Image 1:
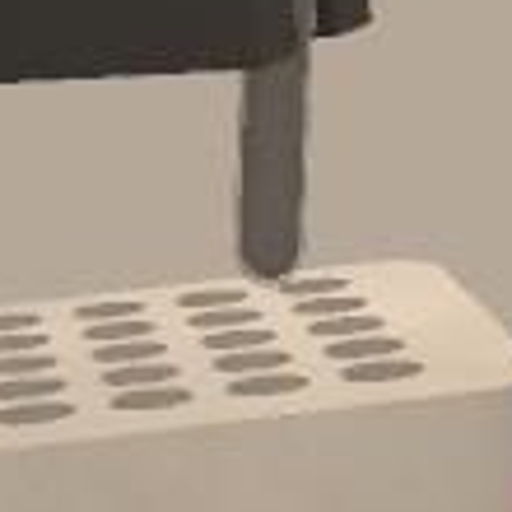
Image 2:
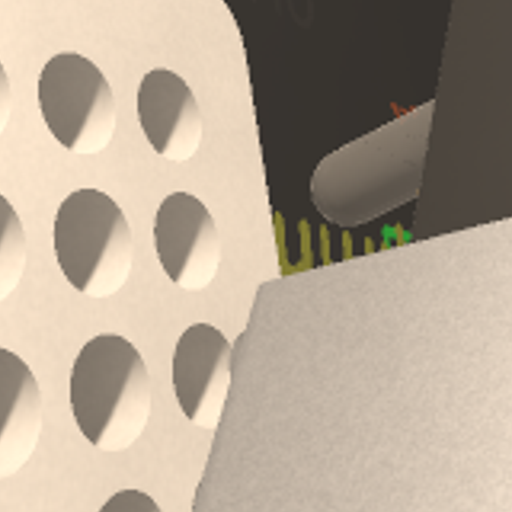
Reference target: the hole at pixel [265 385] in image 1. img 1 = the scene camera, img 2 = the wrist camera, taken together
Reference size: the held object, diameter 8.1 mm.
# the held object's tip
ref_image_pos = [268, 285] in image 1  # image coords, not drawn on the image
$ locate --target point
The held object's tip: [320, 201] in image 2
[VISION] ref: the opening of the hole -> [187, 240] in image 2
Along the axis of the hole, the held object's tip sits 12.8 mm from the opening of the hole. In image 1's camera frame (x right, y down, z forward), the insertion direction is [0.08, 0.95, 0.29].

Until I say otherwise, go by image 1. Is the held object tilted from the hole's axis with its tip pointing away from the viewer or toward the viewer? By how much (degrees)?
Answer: toward, 4°
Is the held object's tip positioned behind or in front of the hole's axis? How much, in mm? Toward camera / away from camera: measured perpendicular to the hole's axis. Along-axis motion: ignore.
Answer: in front, 6 mm
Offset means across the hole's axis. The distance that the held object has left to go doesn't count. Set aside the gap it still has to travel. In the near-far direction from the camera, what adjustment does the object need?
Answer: Move it farther from the camera.
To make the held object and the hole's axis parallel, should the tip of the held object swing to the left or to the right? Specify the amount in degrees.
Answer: right, 8°
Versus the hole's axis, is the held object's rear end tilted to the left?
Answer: no
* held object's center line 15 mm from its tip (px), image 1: [272, 153]
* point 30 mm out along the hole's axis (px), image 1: [240, 129]
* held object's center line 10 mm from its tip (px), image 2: [396, 163]
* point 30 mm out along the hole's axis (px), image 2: [438, 161]
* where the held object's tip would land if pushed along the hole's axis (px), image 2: [220, 233]
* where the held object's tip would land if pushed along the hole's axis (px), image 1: [278, 394]
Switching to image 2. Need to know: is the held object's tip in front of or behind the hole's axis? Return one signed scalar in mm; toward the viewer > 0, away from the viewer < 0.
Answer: -6
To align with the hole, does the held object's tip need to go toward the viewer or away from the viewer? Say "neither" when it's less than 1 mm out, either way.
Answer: toward
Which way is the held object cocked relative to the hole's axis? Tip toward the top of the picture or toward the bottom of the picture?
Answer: down
